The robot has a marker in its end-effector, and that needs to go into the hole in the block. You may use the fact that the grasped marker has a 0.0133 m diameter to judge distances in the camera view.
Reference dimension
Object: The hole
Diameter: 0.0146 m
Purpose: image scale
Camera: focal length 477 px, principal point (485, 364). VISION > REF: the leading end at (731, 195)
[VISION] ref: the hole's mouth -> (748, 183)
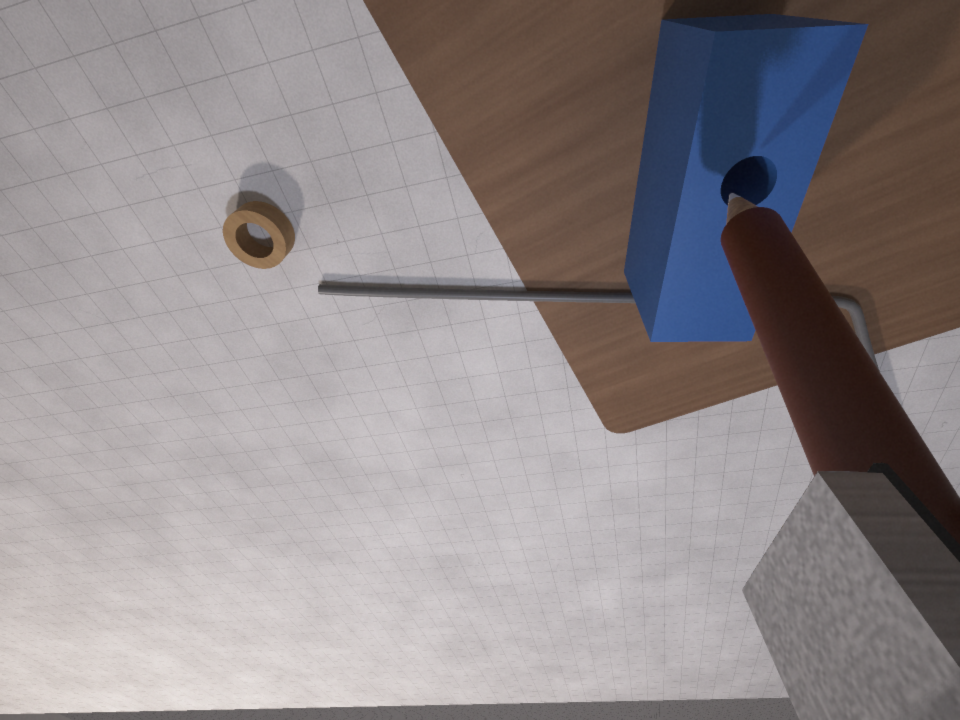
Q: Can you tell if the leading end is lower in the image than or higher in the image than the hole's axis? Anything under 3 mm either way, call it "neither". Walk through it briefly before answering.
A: Leading end at (731, 195), hole at (748, 183)
Gap along the axis ≈ 7.2 mm
Pushed straight in, it lands at (722, 186)
Its miss has a component of 3.7 px down in the image
Scale that way ≈ 3.84 px/mm
Offset = 3.7 / 3.84 = 1.0 mm
Answer: neither
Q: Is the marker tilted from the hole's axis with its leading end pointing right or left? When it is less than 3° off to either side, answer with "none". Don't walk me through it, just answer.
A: right
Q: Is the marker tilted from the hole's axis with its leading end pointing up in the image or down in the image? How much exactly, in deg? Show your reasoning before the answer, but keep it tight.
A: Leading end at (731, 195)
50 mm back along its center line: (788, 305)
If it were straight, that would be at (828, 287)
The difference has a component of 21.9 px down in the image
At about 5.12 px/mm, that's 21.9 / 5.12 = 4.3 mm
Its back end leans asin(4.3 / 50) = 5° that way, so its leading end points up in the image
Answer: 5° up
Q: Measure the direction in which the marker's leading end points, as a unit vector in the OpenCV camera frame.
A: [0.16, -0.68, 0.72]
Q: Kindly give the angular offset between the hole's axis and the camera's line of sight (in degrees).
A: 30
